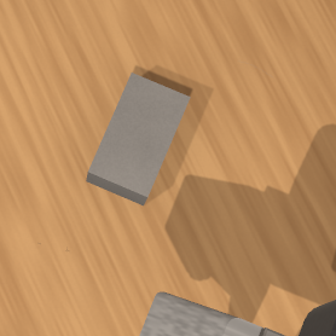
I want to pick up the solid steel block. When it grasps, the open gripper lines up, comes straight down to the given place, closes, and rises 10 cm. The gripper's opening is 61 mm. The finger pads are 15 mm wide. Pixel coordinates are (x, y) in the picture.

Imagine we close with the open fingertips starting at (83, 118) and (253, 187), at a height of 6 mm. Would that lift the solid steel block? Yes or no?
Yes
